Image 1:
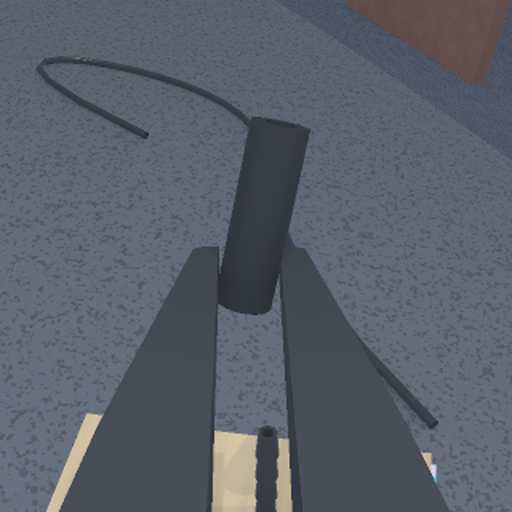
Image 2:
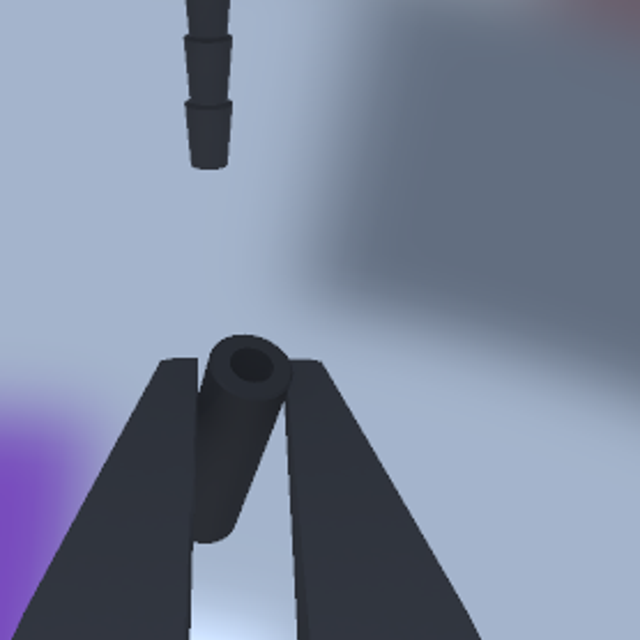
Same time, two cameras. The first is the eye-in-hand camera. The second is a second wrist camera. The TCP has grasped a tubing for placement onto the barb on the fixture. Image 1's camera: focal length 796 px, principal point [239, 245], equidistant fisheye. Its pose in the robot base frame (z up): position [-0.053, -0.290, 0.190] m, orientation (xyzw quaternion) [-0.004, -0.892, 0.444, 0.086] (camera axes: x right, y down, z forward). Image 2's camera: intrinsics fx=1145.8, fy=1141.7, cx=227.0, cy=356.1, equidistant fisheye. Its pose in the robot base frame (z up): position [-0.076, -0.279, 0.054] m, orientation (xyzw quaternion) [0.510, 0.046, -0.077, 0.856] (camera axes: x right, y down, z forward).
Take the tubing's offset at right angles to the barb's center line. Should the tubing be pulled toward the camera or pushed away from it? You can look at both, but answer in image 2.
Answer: pulled
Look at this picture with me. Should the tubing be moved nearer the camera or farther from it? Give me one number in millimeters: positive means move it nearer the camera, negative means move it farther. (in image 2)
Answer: +5.3 mm
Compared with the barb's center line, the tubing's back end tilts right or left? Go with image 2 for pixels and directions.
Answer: Left
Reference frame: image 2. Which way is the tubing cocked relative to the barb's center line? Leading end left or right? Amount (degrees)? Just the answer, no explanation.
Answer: 12° right
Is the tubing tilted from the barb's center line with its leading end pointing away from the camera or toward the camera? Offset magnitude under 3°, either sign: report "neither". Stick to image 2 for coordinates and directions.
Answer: Toward
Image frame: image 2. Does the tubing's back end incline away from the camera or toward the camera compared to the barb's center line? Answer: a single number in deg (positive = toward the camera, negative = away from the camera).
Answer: -19
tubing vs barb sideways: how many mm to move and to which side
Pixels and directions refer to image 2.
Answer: 4.1 mm, left
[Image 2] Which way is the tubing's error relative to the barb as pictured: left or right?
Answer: Right
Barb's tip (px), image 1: [267, 432]
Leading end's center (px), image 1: [242, 303]
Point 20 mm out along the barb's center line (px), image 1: [269, 346]
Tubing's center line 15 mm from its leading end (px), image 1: [262, 211]
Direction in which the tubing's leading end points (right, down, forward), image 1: [-0.19, 0.94, 0.28]
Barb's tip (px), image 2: [209, 163]
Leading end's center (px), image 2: [251, 364]
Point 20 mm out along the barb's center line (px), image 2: [211, 356]
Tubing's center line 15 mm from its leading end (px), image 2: [223, 449]
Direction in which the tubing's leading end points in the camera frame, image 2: [0.20, -0.64, -0.74]
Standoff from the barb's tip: 24.1 mm
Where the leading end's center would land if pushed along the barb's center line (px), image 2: [253, 143]
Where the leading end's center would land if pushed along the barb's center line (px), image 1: [243, 410]
